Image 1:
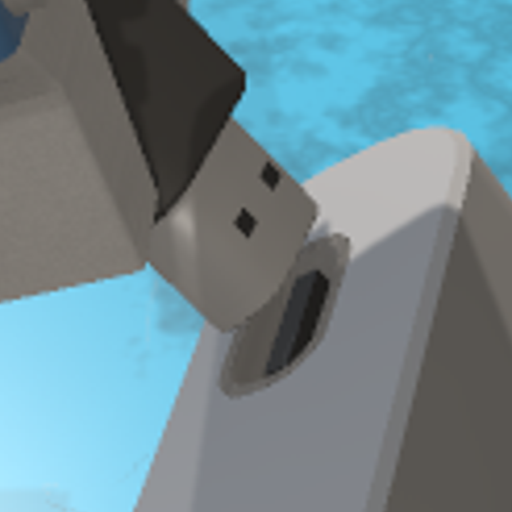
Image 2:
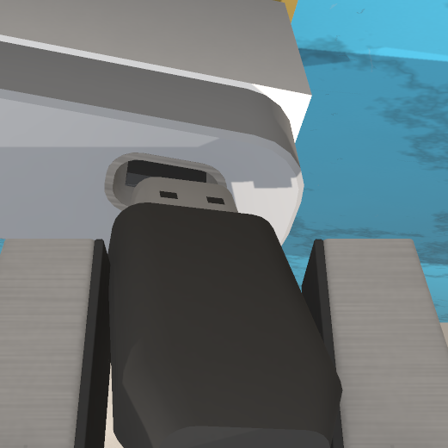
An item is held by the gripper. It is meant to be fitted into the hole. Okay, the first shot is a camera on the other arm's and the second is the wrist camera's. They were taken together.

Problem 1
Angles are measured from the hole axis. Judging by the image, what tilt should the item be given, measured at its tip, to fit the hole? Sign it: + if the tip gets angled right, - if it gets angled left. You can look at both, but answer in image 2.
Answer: 7°

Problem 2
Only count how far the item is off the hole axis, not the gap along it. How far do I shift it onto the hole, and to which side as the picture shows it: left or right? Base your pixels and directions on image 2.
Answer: 2 mm to the left

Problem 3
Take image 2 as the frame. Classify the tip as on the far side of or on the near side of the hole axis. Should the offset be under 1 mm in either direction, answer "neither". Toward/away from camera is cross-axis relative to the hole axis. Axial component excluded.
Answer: neither

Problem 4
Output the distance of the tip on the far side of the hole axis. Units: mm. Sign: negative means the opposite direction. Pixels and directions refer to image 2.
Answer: 0

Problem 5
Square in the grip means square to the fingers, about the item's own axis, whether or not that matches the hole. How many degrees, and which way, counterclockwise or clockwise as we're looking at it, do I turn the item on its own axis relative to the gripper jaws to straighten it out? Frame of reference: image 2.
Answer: 12 degrees counterclockwise

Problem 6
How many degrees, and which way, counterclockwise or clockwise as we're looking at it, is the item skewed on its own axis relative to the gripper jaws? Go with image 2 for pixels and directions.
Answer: 12 degrees clockwise

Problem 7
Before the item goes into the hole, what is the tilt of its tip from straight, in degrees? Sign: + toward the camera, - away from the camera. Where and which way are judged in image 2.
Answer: -8°
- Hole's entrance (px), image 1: (285, 313)
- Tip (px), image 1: (271, 268)
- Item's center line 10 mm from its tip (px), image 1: (182, 181)
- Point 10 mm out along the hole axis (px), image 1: (207, 225)
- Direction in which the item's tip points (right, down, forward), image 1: [0.71, 0.63, 0.31]
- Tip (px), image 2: (182, 204)
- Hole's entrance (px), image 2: (165, 189)
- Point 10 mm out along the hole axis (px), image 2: (163, 234)
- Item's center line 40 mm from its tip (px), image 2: (232, 423)
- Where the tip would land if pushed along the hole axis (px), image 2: (182, 192)
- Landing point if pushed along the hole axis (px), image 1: (292, 293)
